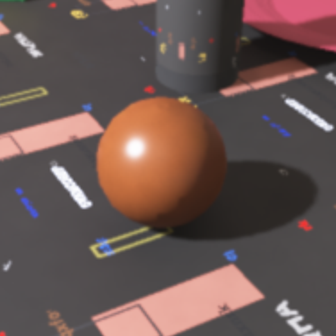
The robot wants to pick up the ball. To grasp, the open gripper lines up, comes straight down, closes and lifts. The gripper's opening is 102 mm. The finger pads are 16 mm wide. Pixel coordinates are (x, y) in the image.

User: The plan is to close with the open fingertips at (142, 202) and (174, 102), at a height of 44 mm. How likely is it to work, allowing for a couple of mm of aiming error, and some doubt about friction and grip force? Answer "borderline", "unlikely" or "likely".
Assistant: likely
